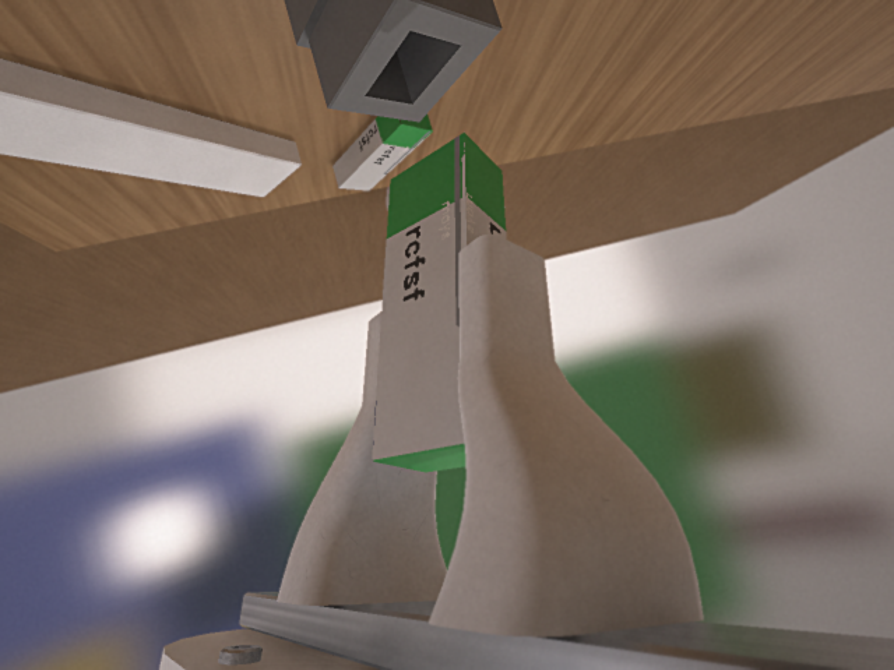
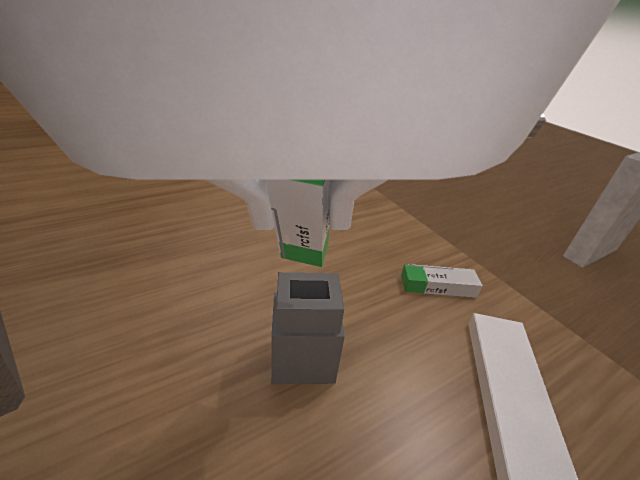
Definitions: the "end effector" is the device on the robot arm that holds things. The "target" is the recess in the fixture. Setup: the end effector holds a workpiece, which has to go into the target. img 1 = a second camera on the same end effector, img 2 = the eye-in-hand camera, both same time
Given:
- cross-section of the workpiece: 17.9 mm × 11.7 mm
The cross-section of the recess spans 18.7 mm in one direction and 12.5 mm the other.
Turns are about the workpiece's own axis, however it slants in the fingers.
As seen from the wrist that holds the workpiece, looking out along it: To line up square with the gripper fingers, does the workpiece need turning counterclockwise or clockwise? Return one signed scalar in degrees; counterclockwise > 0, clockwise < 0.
14.1

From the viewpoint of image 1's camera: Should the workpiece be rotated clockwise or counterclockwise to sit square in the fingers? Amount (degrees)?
14.1° counterclockwise

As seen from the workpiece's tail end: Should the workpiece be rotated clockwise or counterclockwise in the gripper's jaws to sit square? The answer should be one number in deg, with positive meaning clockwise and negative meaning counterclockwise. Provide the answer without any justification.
-14.1
